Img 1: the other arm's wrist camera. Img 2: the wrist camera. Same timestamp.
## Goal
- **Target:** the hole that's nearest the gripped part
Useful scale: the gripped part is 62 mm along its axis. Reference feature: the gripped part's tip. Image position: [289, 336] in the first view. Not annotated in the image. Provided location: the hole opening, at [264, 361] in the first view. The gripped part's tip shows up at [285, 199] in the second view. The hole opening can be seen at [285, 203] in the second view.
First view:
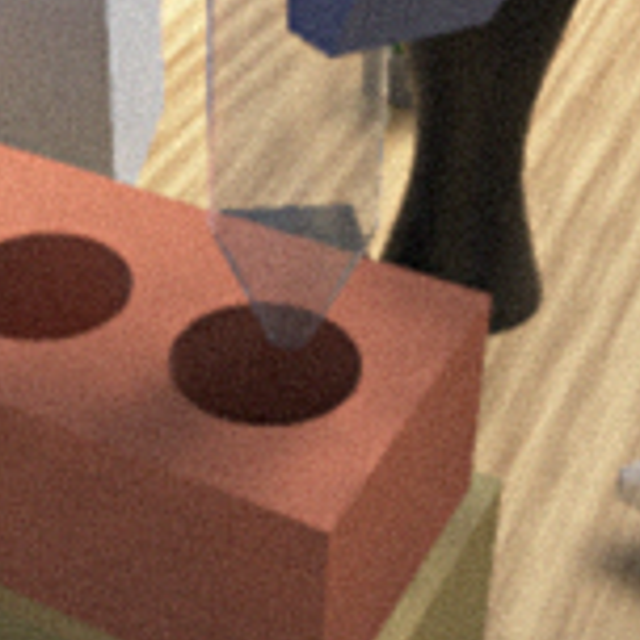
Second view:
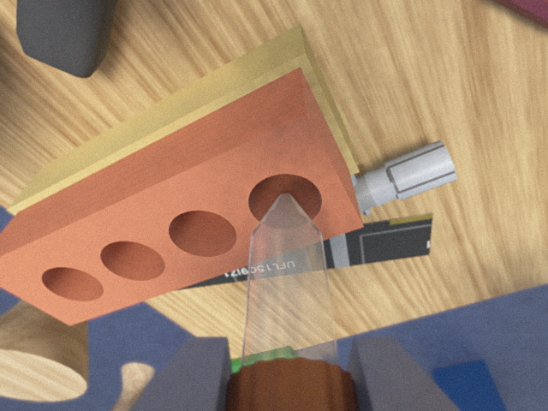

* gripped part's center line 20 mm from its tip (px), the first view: [293, 181]
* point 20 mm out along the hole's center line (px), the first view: [266, 208]
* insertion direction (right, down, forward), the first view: [0.06, 0.83, 0.55]
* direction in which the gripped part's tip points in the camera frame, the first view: [0.06, 0.83, 0.55]
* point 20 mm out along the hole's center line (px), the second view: [286, 259]
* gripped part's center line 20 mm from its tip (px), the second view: [286, 257]
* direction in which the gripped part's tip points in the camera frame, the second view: [0.00, -0.67, 0.74]
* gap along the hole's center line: 2.0 mm
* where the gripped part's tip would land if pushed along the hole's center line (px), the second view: [285, 194]
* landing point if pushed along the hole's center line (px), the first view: [289, 350]
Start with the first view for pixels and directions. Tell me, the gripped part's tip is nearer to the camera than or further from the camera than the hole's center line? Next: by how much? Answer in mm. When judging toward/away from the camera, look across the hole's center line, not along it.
further, 2.0 mm
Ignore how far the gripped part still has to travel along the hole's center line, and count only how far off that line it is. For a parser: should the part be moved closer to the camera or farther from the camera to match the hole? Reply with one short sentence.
It should be moved closer to the camera.
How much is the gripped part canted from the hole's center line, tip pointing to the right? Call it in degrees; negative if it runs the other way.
0.0
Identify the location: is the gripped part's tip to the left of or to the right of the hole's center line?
right
